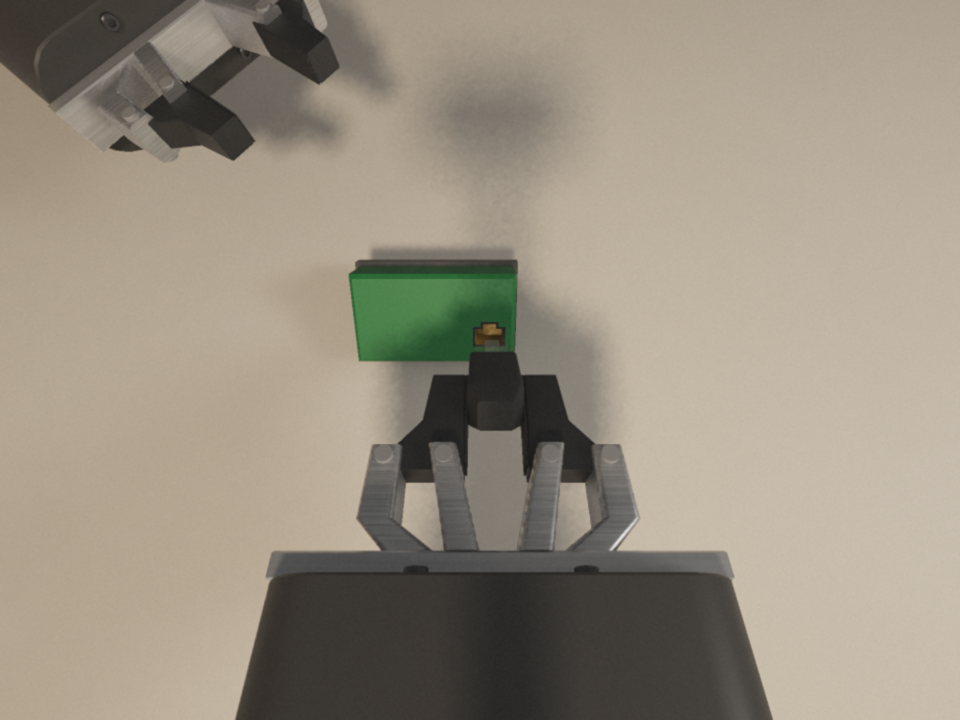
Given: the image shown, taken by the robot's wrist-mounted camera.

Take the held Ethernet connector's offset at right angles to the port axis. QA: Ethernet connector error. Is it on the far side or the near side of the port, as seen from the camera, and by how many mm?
Near side, 5.8 mm
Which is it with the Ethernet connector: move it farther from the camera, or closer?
Move it farther from the camera, 5.8 mm.
